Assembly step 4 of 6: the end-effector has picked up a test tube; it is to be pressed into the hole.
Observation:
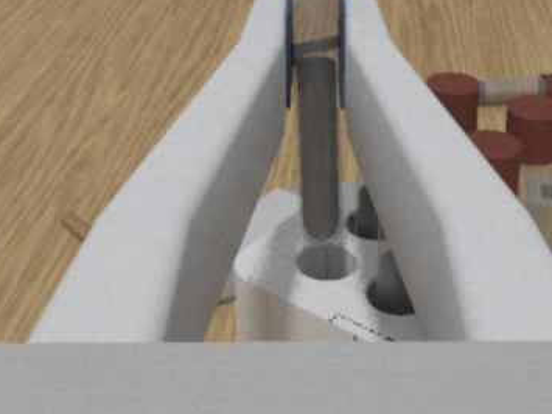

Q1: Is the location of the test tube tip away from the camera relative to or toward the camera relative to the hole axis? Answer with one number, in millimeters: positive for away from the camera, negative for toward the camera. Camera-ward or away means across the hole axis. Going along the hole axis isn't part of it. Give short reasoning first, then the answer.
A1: Leading end at (321, 241), hole at (327, 260)
Gap along the axis ≈ 7.4 mm
Pushed straight in, it lands at (321, 272)
Its miss has a component of 11.9 px toward the camera
Scale that way ≈ 2.98 px/mm
Offset = 11.9 / 2.98 = 4.0 mm
=> -4.0
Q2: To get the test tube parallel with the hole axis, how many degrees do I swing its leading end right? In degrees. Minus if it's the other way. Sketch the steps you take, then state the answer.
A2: Leading end at (321, 241)
30 mm back along its center line: (317, 104)
If it were straight, that would be at (322, 105)
The difference has a component of 4.8 px left
At about 5.32 px/mm, that's 4.8 / 5.32 = 0.9 mm
Its rear end leans asin(0.9 / 30) = 2° that way, so its leading end points right
=> -2
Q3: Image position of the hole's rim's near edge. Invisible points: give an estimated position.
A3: (327, 279)
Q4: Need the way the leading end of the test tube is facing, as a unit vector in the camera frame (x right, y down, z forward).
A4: [0.02, 0.94, 0.33]
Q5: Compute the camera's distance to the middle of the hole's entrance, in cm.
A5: 20.5 cm
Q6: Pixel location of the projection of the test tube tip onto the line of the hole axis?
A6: (327, 229)
